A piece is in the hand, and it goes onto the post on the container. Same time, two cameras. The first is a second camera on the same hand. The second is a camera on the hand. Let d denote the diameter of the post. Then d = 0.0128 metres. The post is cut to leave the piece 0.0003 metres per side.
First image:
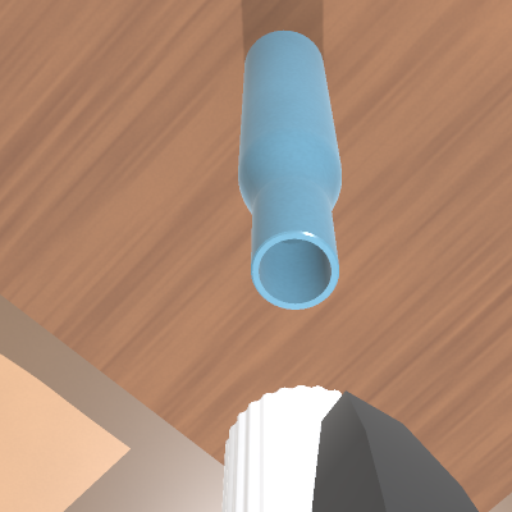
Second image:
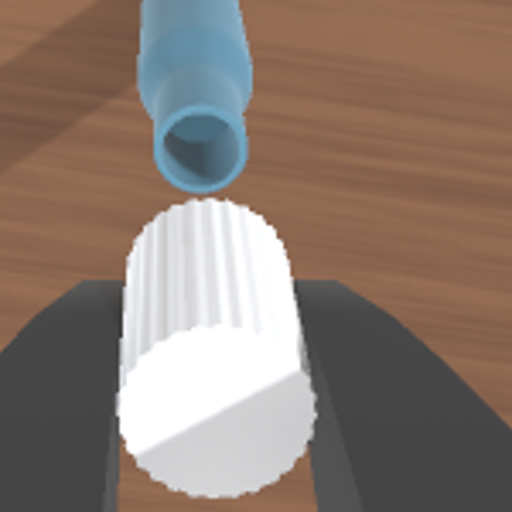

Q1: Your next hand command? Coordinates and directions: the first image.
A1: It's lined up and straight, so push it straight on.
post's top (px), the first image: (295, 271)
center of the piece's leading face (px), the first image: (306, 455)
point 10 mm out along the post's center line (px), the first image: (297, 310)
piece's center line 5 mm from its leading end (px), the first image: (307, 488)
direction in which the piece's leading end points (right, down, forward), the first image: [0.05, -0.27, 0.96]
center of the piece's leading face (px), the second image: (207, 273)
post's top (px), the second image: (200, 150)
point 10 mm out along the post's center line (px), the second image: (202, 177)
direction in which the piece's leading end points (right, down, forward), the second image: [0.00, -0.33, 0.94]
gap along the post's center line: 38.4 mm
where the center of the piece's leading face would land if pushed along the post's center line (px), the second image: (198, 150)
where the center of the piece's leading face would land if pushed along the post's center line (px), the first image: (295, 270)
